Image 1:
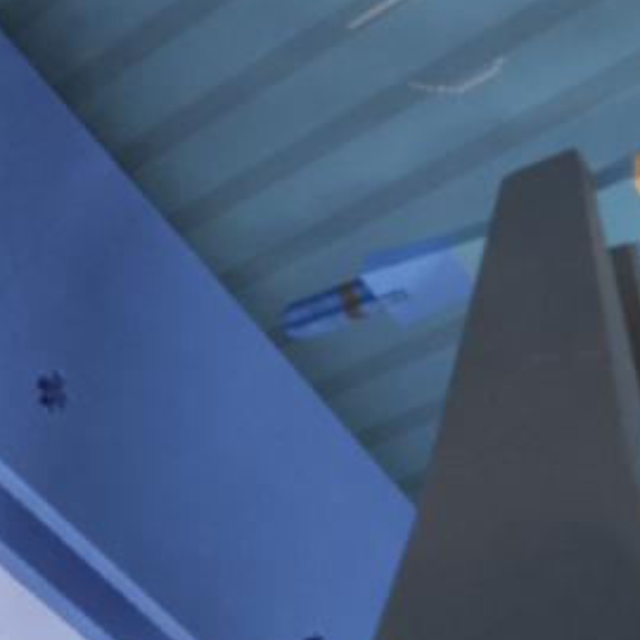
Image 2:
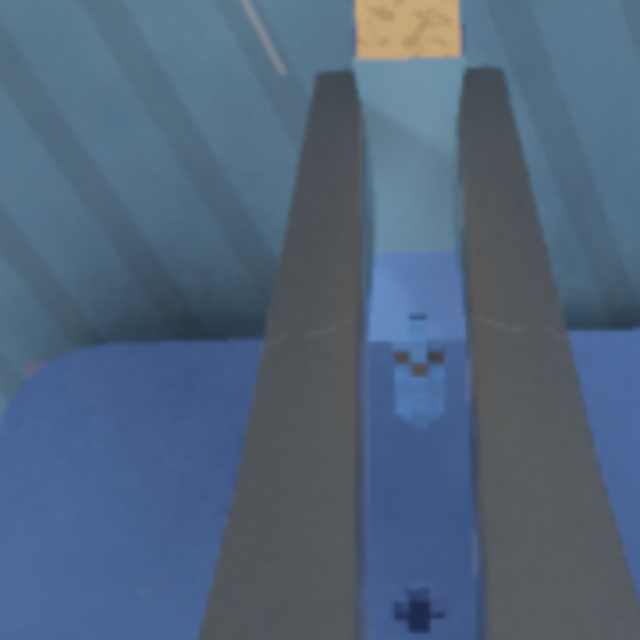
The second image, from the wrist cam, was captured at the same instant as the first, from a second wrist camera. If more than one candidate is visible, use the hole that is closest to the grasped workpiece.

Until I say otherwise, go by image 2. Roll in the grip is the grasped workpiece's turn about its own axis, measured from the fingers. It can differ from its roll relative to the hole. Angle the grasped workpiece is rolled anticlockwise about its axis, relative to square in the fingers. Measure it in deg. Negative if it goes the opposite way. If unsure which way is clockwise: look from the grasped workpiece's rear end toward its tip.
0
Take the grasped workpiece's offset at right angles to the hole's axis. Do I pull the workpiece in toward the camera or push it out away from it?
Pull it in toward the camera, 4 mm.
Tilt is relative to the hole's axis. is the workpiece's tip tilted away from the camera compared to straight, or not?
no
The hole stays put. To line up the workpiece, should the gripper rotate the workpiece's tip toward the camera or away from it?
Rotate the tip 11° away from the camera.
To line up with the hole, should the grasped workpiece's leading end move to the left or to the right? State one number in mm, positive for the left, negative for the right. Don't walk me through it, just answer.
1
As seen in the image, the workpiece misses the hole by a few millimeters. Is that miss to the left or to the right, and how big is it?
To the right, 1 mm
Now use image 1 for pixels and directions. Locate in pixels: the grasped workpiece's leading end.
[288, 324]
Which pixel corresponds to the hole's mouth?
[54, 389]
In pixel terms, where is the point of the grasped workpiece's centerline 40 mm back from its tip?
[617, 206]
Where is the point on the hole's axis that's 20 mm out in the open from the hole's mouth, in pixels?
[187, 363]
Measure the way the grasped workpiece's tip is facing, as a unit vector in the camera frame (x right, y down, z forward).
[-0.89, 0.30, 0.33]
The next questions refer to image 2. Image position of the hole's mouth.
[419, 609]
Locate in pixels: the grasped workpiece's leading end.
[420, 416]
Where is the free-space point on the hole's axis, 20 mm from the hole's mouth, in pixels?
[416, 517]
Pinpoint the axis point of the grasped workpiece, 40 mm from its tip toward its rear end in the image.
[409, 76]
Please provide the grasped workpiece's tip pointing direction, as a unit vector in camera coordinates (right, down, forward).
[0.02, 0.69, 0.73]
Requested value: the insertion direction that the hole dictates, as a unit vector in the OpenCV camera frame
[0.01, 0.54, 0.84]
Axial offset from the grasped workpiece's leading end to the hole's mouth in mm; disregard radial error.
32 mm
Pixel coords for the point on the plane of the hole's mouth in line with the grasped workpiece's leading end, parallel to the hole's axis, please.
[425, 573]
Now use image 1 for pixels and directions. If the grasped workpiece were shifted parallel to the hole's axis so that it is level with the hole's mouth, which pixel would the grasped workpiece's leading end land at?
[69, 368]
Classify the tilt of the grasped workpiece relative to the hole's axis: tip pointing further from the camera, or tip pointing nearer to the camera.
nearer
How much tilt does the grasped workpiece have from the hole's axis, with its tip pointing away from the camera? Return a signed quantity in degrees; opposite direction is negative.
-8
